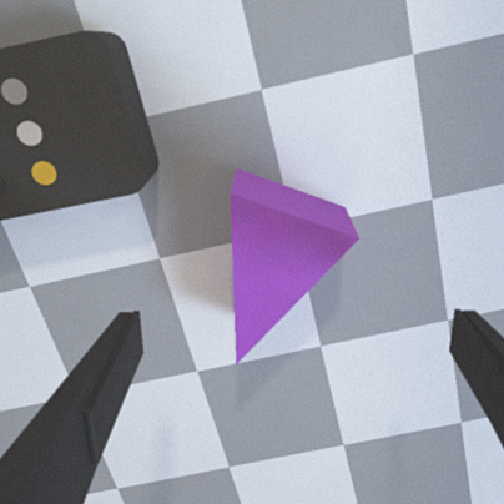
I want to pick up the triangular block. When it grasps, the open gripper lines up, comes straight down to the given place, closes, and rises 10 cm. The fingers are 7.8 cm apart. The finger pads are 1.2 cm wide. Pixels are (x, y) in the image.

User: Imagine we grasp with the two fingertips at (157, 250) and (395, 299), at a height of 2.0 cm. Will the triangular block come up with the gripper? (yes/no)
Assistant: yes
